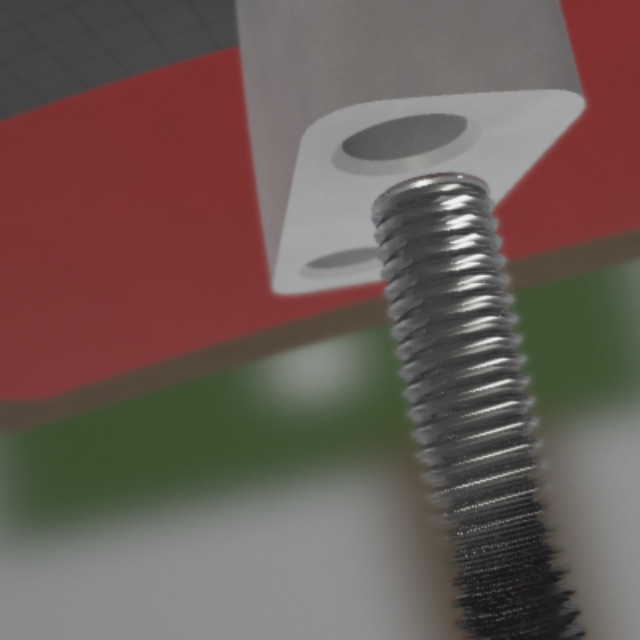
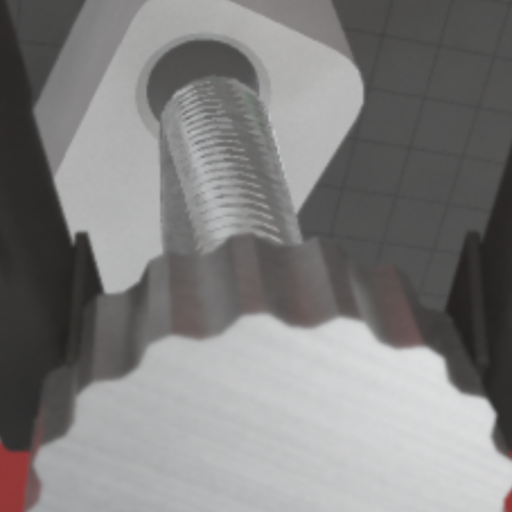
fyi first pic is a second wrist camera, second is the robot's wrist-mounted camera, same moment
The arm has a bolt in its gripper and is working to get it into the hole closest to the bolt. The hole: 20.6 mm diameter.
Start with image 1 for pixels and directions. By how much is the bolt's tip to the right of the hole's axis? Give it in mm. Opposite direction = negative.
2

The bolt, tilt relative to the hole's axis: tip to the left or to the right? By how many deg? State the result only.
right, 1 degree

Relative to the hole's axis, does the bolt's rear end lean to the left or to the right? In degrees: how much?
left, 1 degree

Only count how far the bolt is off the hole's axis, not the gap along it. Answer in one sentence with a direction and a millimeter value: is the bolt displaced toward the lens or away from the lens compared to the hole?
It is displaced 2 mm away from the lens.

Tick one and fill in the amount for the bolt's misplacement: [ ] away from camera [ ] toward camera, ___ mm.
Away from camera, 2 mm

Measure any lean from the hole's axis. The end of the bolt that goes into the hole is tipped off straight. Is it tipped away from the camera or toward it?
away
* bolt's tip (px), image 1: (430, 197)
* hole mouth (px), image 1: (406, 146)
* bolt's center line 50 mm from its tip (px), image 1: (492, 508)
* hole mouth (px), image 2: (203, 95)
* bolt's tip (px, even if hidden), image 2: (214, 127)
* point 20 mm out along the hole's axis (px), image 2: (208, 143)
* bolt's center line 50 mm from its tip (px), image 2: (232, 252)
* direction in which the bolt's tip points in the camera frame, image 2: [-0.10, -0.59, 0.80]
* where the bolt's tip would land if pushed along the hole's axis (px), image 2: (212, 107)
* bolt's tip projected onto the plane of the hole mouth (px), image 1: (420, 148)
